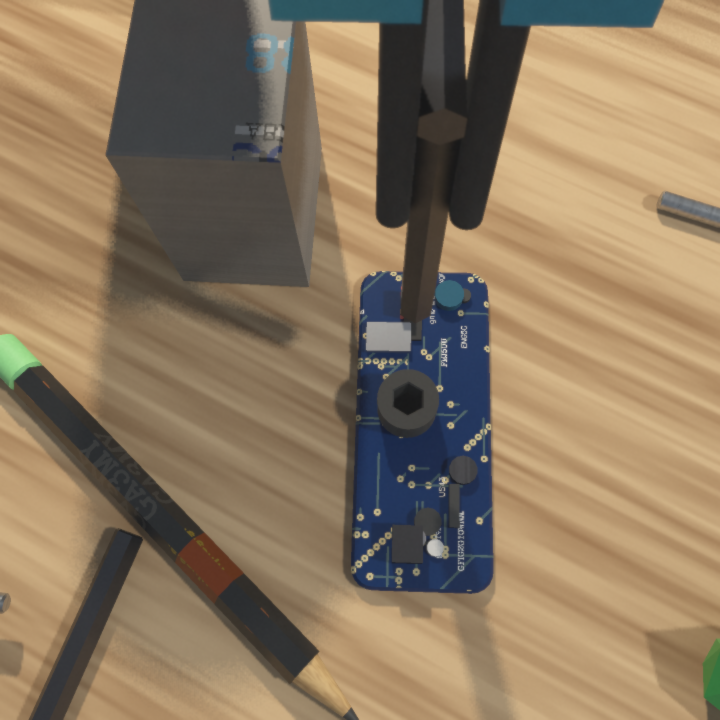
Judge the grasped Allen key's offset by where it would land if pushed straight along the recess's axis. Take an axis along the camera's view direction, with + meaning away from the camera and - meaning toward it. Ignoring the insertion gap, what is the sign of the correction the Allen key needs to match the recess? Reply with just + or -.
-
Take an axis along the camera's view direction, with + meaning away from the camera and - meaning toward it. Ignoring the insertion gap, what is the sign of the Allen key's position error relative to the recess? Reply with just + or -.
+
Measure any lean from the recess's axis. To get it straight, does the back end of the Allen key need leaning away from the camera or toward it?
Toward the camera
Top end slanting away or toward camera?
away
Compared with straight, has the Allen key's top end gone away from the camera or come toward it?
Away
